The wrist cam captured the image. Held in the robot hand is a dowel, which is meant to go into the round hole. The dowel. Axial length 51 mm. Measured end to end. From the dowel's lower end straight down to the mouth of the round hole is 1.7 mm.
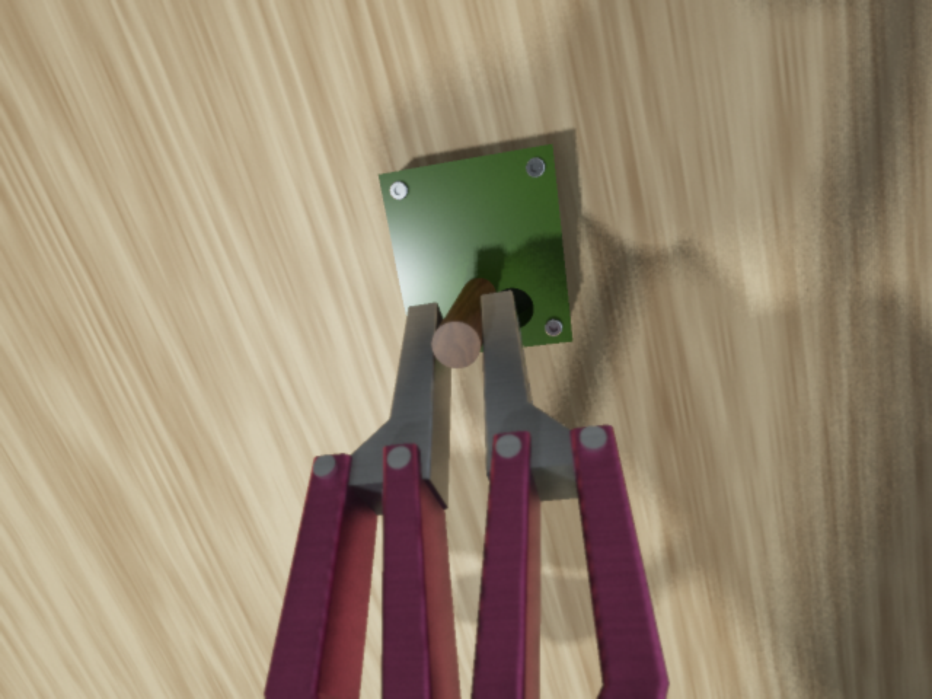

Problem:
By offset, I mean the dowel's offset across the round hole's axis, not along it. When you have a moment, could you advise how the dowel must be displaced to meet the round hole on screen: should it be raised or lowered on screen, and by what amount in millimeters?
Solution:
Lowered, 4.5 mm
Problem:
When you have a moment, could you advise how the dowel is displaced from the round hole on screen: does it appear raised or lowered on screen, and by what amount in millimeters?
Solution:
Raised, 4.5 mm
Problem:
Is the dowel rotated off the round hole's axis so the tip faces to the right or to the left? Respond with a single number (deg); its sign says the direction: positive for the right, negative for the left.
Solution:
0
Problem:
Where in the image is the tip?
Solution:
(478, 295)
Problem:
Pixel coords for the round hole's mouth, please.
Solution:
(512, 308)
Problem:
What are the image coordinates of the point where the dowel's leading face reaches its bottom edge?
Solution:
(478, 311)
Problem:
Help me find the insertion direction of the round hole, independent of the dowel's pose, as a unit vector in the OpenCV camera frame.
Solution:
[0.12, -0.31, 0.94]
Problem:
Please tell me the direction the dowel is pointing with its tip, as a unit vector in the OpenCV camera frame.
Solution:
[0.12, -0.31, 0.94]
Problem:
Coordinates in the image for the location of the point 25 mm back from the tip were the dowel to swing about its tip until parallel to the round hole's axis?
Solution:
(469, 315)
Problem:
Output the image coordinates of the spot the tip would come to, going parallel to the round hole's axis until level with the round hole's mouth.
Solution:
(479, 293)
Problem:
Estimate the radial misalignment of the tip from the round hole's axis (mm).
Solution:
11.2
